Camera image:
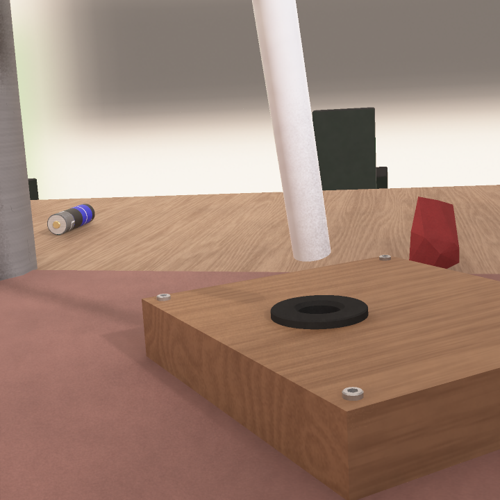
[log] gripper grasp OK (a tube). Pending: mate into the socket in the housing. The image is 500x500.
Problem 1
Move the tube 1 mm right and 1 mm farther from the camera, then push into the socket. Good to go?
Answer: Not yet. Swing the tube's rear end 5.8° right and 12.0° farther from the camera, pivoting on its tip. Then make that move, and guide it straight in.
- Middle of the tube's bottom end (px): (312, 253)
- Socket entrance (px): (319, 306)
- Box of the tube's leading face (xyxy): [293, 245, 330, 261]
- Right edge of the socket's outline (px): (340, 306)
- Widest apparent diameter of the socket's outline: 43 px
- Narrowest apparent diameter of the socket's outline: 11 px
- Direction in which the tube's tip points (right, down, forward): [0.17, 0.91, 0.38]
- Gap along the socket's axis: 16 mm
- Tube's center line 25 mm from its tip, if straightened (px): (308, 163)
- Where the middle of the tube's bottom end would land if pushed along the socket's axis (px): (314, 308)
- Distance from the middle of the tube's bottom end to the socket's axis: 2 mm
